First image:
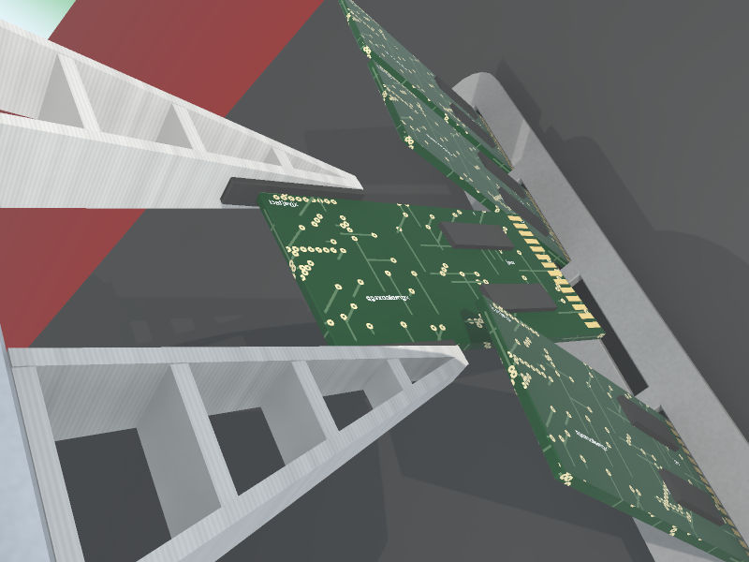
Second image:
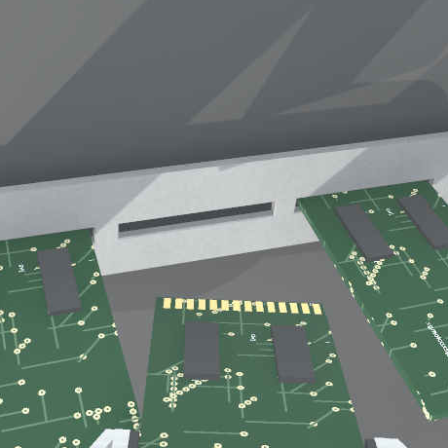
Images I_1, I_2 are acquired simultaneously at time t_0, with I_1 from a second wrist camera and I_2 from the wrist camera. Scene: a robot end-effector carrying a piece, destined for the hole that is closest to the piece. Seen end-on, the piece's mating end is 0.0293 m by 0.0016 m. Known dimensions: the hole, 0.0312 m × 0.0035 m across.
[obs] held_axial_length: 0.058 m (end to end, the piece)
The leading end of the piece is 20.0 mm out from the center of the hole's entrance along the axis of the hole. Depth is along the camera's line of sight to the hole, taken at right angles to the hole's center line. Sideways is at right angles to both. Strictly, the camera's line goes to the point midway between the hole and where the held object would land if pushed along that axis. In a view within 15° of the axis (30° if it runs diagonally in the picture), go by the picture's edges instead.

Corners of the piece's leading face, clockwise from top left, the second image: (156, 296), (322, 303), (322, 311), (156, 304)
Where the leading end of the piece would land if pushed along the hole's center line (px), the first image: (612, 315)

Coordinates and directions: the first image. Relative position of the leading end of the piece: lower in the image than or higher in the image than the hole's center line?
Higher

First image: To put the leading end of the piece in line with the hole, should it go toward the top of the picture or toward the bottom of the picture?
Down
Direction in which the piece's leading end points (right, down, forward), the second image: [-0.02, -0.31, 0.95]
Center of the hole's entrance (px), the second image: (199, 220)
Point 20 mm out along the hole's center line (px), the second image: (231, 292)
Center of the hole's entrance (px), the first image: (603, 331)

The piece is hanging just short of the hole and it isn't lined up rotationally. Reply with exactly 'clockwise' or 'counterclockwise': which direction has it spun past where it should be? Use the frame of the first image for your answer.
clockwise
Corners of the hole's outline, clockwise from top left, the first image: (566, 284), (578, 274), (647, 386), (632, 396)
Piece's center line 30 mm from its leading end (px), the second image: (248, 406)
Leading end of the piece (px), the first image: (557, 273)
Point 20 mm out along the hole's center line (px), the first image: (548, 290)
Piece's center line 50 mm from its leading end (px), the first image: (341, 271)
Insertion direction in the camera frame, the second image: [-0.30, -0.57, 0.76]
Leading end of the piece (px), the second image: (239, 303)
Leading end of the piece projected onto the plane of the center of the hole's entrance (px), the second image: (207, 231)
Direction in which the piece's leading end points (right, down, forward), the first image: [0.77, 0.00, 0.64]
